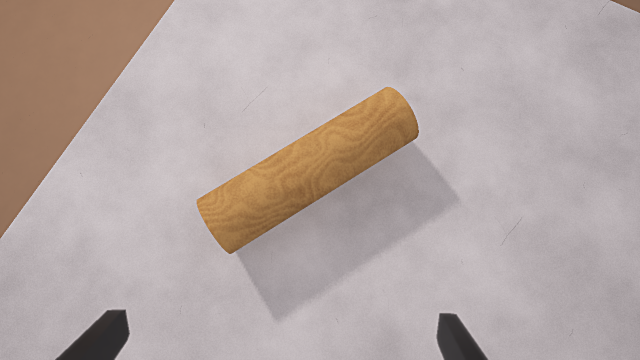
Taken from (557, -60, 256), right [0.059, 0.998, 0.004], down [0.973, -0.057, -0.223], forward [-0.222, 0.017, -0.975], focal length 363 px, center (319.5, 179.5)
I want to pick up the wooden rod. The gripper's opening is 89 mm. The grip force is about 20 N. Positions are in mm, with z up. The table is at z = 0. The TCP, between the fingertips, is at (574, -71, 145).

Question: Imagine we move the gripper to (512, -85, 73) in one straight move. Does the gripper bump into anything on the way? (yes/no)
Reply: no

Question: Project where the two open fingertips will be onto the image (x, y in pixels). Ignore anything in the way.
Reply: (178, 174) and (350, 176)
